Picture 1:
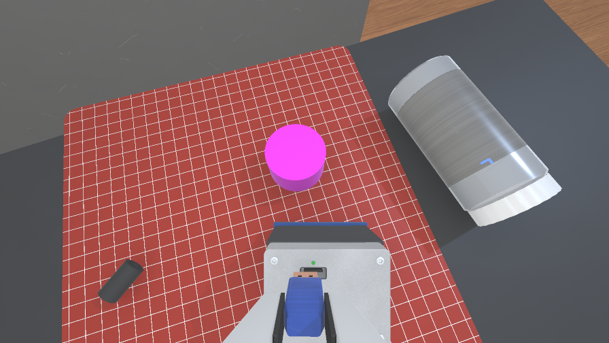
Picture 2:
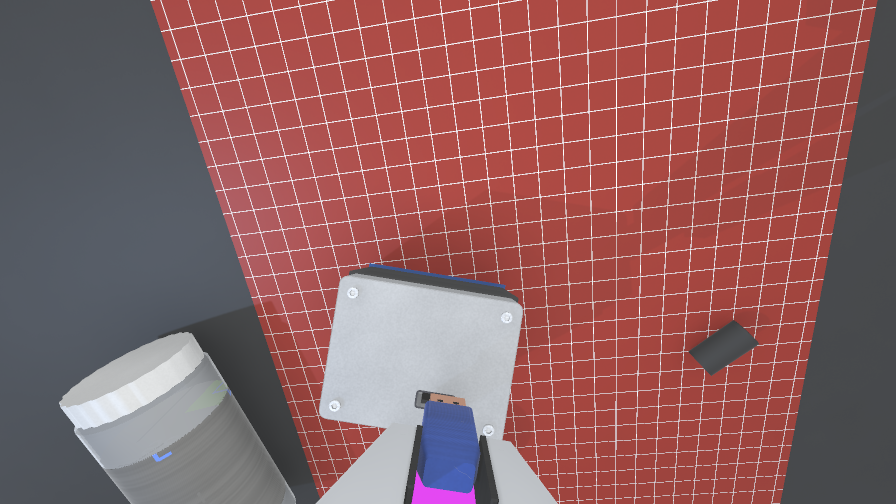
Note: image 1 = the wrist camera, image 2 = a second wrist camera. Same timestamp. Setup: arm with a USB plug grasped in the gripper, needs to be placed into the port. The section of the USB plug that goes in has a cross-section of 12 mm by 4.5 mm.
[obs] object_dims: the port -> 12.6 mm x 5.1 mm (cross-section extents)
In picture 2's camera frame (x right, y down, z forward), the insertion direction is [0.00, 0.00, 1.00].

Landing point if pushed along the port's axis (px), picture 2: (446, 400)
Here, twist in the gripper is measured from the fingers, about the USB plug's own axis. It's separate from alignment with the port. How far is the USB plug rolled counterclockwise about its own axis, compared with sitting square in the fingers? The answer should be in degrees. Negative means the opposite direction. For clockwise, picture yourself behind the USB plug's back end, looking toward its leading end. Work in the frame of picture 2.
0
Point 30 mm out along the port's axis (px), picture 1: (315, 302)
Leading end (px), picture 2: (446, 402)
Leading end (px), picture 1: (305, 276)
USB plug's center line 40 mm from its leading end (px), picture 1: (304, 320)
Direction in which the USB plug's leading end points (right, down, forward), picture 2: [-0.01, -0.01, 1.00]
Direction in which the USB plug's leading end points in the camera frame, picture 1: [0.01, 0.00, 1.00]
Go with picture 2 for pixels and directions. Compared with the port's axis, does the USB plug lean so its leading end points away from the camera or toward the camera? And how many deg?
0°
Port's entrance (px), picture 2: (434, 401)
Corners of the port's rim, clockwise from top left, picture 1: (301, 268), (325, 268), (325, 278), (301, 278)
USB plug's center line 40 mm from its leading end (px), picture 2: (448, 466)
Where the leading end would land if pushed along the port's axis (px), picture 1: (305, 275)
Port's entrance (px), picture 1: (313, 273)
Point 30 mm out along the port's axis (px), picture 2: (431, 444)
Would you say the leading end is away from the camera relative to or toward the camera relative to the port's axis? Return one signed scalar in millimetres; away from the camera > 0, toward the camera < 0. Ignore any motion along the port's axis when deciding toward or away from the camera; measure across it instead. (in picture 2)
-0.5
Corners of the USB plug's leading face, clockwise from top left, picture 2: (430, 392), (465, 398), (463, 411), (428, 405)
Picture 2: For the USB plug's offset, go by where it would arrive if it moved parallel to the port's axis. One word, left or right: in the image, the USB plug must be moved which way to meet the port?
left
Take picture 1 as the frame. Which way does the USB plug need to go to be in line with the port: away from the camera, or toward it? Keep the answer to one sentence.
It needs to go toward the camera.
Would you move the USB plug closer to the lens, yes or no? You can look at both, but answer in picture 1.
Yes
